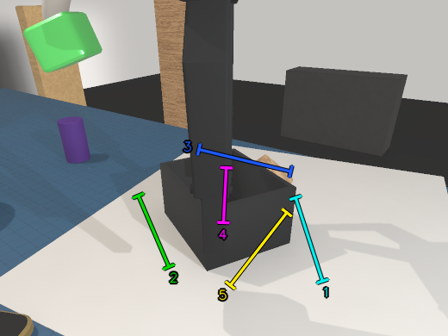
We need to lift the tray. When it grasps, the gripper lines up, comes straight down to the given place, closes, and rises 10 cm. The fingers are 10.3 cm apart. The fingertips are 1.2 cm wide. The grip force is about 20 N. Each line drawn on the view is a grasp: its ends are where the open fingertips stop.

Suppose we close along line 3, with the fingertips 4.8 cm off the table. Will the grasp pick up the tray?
No
